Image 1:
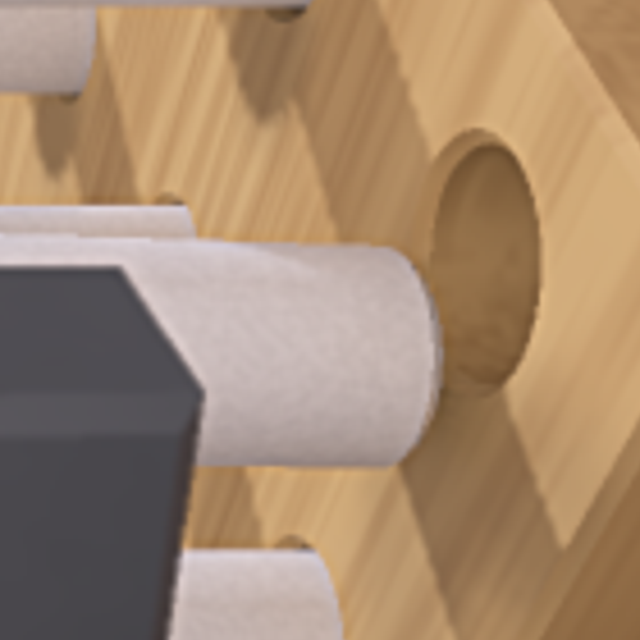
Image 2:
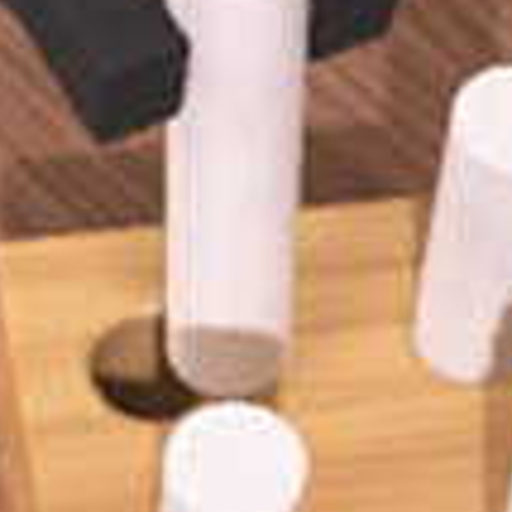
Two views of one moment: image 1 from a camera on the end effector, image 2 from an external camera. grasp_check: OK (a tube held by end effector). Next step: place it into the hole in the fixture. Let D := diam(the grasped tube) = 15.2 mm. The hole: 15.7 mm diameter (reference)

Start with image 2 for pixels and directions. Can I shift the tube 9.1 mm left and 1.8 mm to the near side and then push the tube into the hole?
No. Swing the tube's back end 3° right, pivoting on its leading end. Then make that move, and push it straight in.
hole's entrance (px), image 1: (471,264)
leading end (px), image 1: (391,357)
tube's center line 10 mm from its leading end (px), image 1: (248,354)
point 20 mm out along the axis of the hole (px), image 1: (166,263)
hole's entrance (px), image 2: (153,363)
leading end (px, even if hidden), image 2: (229,349)
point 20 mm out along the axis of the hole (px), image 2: (161,272)
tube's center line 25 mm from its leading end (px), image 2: (232,232)
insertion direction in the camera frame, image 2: [-0.06, 0.57, 0.82]
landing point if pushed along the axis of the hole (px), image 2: (228,359)
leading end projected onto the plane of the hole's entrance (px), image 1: (423,357)
